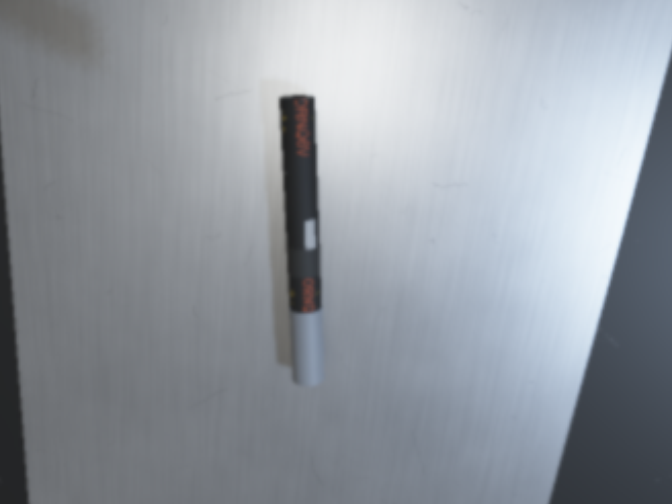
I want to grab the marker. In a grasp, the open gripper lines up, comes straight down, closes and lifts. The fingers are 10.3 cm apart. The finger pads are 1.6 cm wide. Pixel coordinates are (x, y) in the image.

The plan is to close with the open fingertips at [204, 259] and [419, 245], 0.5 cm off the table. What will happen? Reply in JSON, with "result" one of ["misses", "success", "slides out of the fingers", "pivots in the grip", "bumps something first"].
{"result": "success"}
